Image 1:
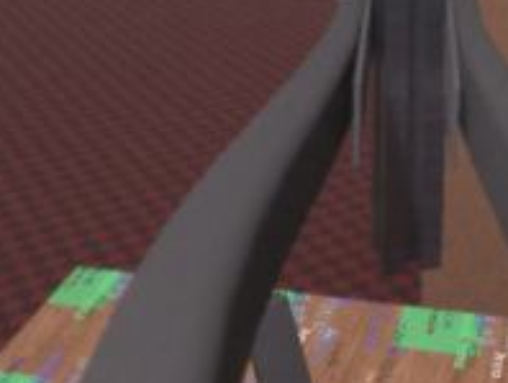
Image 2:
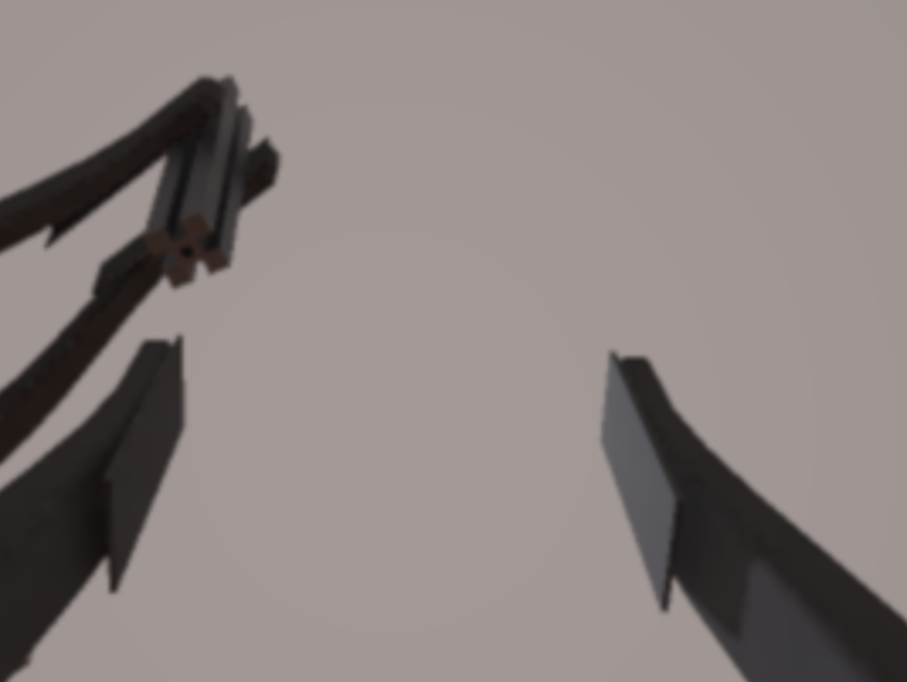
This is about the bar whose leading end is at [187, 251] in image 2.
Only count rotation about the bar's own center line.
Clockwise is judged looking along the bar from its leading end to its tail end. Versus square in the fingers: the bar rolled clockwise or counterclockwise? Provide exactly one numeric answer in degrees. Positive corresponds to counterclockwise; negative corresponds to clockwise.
-15
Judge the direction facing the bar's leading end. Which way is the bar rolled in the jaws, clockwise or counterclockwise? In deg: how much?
Clockwise, 15°
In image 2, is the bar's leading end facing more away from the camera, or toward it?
Toward
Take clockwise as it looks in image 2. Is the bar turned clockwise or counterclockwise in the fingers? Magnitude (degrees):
Clockwise, 15°
